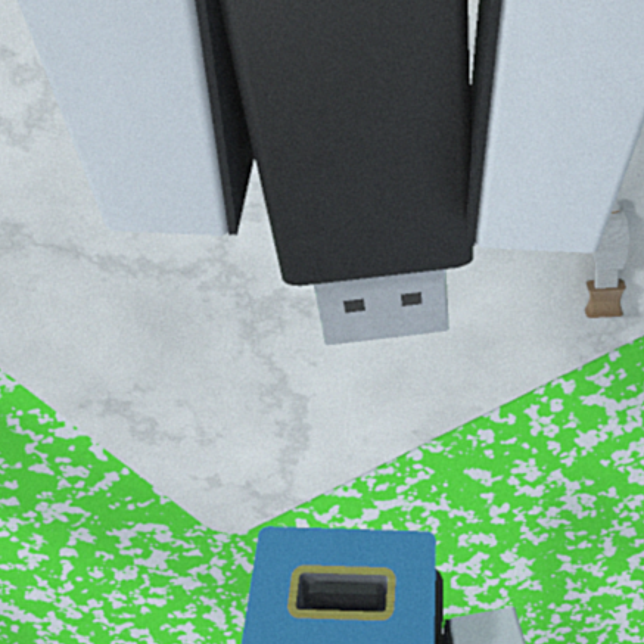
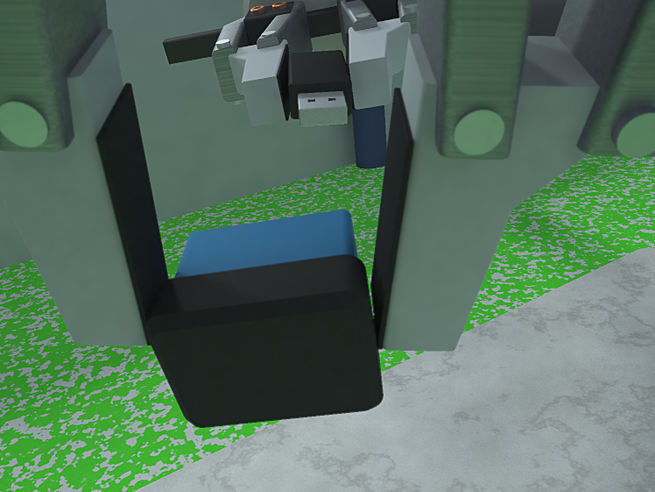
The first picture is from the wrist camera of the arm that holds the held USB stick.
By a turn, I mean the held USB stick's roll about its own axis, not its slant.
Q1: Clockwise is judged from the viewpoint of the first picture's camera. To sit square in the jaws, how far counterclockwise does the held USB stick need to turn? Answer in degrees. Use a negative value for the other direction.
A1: -8

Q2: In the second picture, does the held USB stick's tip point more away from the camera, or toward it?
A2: toward
